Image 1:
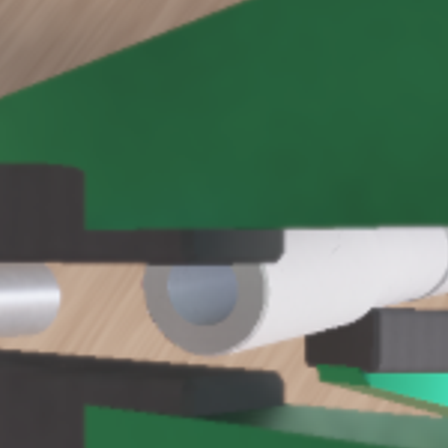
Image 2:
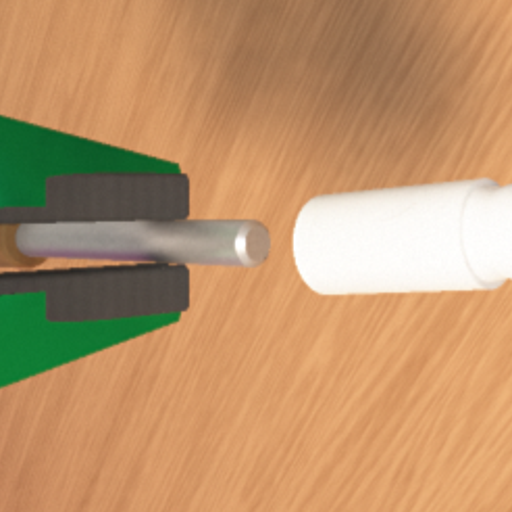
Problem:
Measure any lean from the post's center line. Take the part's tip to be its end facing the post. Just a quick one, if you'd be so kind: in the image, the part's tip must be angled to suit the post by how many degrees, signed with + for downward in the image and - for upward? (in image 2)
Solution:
-4°
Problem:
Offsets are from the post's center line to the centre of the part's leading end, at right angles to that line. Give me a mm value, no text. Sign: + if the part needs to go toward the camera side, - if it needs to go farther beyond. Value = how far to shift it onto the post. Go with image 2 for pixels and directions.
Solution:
-5.1
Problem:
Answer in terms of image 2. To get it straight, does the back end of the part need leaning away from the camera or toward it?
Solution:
Toward the camera
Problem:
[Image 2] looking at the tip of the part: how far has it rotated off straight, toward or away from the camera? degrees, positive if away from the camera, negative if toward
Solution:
-2°
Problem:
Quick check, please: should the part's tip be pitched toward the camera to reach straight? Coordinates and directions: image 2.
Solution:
No
